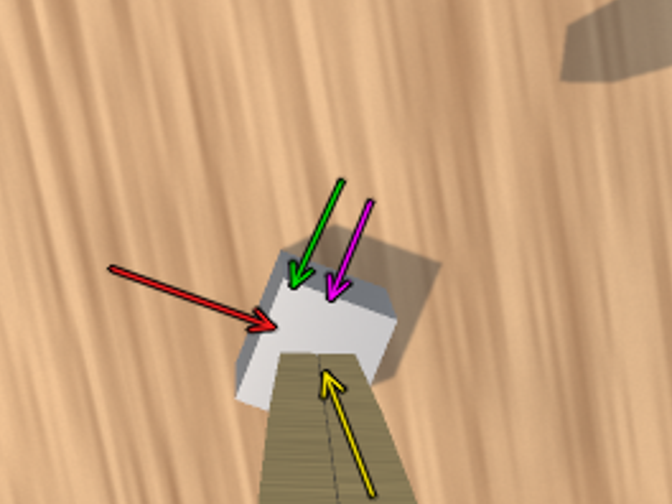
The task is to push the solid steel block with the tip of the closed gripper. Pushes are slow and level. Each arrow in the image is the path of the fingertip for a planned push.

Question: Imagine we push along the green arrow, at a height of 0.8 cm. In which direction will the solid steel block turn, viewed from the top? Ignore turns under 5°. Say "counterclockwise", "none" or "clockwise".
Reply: counterclockwise

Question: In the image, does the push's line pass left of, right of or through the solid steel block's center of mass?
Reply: Left of it

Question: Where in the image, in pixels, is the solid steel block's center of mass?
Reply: (313, 342)

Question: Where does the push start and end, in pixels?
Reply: From (341, 181) to (293, 285)
